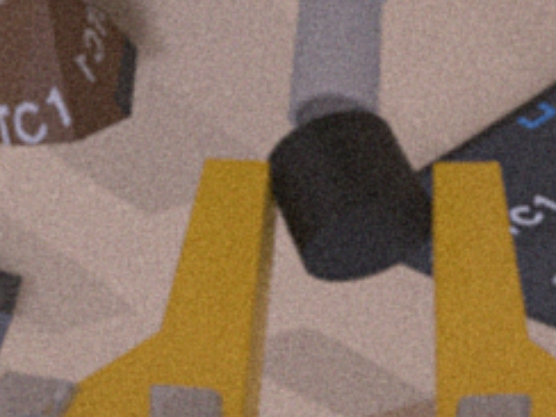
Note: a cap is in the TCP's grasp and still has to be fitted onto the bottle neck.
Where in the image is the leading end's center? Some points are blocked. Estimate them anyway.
(328, 153)
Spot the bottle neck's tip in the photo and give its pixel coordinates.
(333, 120)
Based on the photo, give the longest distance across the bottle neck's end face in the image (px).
92 px
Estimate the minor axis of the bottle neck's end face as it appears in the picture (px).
55 px
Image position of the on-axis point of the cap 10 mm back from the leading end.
(359, 218)
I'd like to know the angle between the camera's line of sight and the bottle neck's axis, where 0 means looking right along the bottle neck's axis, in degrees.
52°
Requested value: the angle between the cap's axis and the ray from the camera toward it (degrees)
55°
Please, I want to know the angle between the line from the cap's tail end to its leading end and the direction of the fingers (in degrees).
23°
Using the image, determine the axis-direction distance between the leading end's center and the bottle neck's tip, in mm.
4.2 mm
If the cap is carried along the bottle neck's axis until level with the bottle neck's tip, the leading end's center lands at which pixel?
(330, 126)
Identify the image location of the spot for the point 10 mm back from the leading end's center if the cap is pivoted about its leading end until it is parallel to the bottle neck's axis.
(323, 222)
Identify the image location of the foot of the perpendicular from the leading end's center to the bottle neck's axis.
(331, 147)
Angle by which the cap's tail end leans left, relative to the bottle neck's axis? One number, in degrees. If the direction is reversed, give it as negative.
-23
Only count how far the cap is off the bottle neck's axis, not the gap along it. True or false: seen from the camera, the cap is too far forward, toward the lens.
False
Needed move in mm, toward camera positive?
1.4 mm
